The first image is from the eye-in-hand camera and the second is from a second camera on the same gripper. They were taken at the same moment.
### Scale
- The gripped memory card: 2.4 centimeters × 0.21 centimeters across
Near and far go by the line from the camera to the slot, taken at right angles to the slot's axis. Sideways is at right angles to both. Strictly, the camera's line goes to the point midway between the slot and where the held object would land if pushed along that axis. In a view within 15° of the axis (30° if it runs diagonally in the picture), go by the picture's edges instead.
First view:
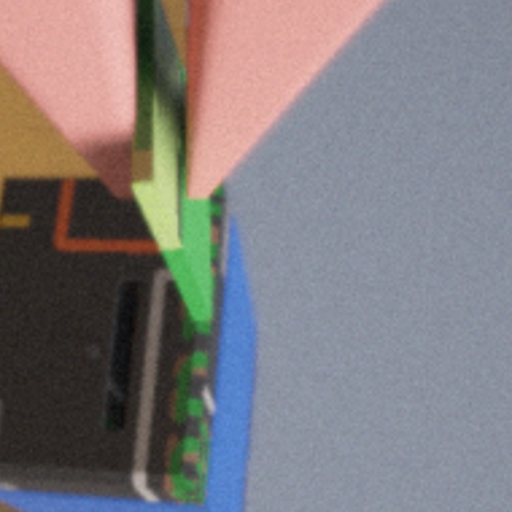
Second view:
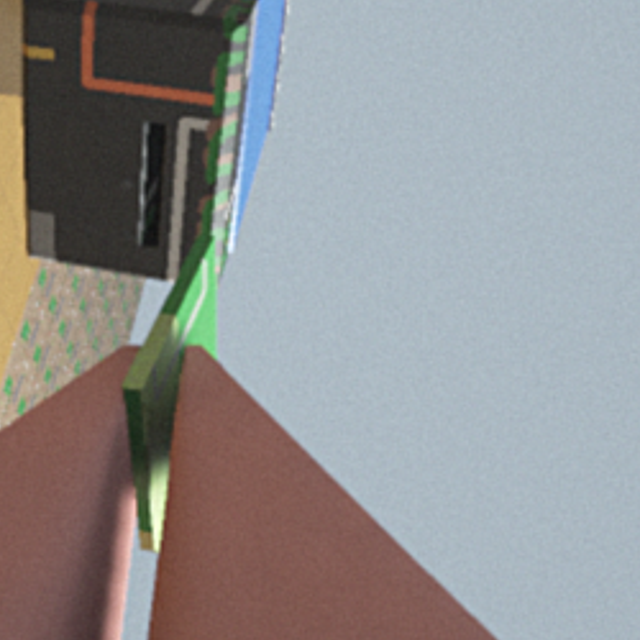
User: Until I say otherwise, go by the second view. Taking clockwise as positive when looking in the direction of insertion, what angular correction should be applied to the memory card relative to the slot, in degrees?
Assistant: 7°
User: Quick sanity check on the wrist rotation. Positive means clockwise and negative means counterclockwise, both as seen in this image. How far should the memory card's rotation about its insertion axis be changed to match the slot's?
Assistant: 7°
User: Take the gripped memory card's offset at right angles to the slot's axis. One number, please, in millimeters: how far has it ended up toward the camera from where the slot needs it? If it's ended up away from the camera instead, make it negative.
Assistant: +8.5 mm
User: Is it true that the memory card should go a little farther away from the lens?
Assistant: Yes
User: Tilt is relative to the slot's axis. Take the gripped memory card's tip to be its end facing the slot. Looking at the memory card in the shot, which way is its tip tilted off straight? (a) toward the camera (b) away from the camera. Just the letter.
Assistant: b
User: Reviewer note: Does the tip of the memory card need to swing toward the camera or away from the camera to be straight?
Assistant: The tip needs to swing 2° toward the camera.
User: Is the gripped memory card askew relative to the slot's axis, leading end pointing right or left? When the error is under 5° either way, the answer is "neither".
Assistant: neither
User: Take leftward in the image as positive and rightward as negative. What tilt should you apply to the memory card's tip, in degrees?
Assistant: 4°
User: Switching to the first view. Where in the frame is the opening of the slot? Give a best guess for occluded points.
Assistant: (121, 352)
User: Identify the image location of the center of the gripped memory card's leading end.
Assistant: (201, 229)
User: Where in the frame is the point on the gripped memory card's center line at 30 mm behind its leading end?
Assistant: (148, 86)
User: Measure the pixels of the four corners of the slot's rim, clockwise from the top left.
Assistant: (120, 278), (140, 279), (123, 429), (102, 428)
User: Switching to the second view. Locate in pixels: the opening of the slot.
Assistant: (152, 187)
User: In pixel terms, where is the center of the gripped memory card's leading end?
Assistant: (209, 313)
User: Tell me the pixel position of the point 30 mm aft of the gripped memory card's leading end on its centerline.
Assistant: (145, 465)
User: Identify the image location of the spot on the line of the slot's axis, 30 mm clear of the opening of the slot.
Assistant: (105, 278)
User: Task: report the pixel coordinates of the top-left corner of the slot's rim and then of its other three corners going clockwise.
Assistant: (146, 122), (165, 125), (157, 248), (140, 245)
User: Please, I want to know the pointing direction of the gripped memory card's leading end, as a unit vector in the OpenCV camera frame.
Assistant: [0.20, -0.47, 0.86]
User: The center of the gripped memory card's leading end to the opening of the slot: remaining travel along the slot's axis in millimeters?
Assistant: 39.6 mm
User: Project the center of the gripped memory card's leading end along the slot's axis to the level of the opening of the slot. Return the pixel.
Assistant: (248, 182)
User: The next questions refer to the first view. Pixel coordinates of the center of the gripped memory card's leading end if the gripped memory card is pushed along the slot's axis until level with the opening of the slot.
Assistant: (230, 332)
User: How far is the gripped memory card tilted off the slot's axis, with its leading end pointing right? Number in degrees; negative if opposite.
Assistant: 1
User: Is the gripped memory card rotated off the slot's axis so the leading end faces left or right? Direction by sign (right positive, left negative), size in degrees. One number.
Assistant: 1
